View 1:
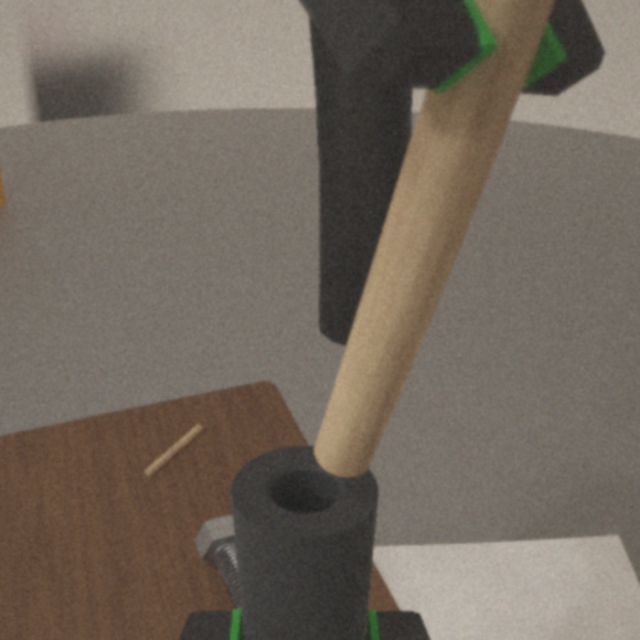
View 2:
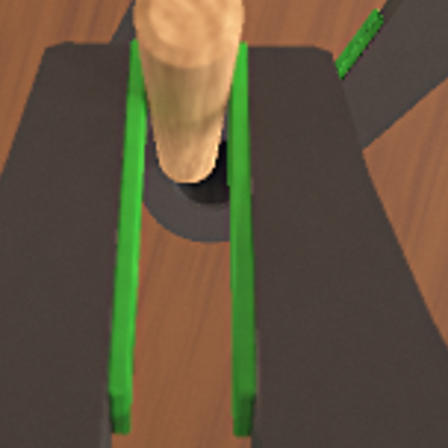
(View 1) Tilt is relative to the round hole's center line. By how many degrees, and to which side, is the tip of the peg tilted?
11.3° to the left
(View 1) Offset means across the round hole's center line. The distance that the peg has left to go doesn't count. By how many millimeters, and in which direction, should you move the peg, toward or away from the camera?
0.6 mm away from the camera
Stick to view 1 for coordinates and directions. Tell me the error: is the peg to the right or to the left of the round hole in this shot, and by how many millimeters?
To the right, 3.1 millimeters
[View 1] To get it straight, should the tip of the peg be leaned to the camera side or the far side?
Lean it 15.6° to the camera side.
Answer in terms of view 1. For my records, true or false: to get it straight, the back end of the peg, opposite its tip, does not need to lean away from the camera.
False
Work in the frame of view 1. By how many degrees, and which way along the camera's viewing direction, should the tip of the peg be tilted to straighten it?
15.6° toward the camera
